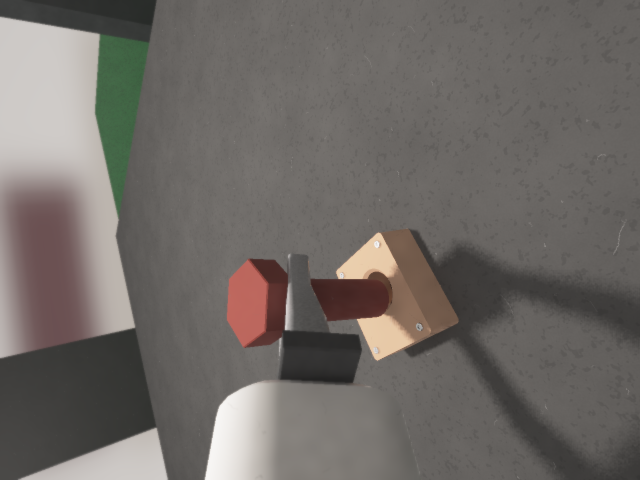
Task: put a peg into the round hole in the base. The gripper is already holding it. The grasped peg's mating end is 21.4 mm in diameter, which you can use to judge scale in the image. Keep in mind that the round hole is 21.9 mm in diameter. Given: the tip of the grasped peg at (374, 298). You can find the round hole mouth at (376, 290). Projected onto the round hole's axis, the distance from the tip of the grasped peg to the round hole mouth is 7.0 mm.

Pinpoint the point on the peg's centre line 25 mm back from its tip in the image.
(342, 299)
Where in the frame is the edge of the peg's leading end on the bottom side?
(377, 317)
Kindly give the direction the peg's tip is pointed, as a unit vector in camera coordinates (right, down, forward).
[0.77, 0.08, 0.64]
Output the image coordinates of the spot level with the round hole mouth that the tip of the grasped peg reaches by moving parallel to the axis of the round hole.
(382, 295)
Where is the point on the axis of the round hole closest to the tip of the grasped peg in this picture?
(367, 292)
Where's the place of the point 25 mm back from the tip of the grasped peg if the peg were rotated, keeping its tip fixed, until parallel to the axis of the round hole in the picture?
(340, 307)
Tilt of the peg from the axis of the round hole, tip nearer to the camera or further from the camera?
further
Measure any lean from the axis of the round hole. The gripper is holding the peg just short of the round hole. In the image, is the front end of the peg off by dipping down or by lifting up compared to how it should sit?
down
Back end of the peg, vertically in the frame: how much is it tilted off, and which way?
9°, up
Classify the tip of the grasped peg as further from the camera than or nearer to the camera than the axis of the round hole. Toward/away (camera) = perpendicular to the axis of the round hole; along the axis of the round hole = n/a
nearer
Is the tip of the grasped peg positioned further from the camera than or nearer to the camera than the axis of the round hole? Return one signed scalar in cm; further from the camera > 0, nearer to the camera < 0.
-0.40
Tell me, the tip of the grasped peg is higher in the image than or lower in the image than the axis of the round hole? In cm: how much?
0.40 cm lower
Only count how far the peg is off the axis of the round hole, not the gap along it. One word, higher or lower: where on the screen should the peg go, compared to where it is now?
higher
